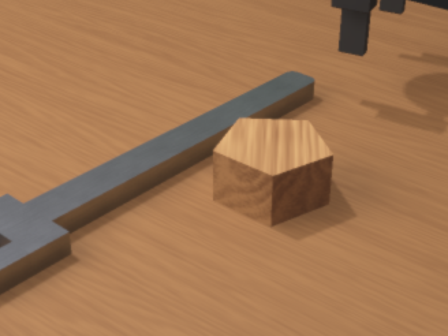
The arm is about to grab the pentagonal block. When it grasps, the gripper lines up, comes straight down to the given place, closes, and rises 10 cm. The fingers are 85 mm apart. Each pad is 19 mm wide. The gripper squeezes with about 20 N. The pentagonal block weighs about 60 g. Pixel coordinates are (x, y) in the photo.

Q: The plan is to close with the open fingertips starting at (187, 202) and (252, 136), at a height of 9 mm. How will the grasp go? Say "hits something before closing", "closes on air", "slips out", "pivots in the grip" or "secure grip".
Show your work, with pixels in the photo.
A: Way in: clear.
The fingers overlap it by 25 mm from their tips.
Width at the pads: 44 mm
Once gripped, the pads press on it about 20° from head-on.
Weight: about 60 g
Center of mass: (272, 167), 28 mm horizontally from the middle of where it's gripped
The pads can hold that.
Answer: secure grip
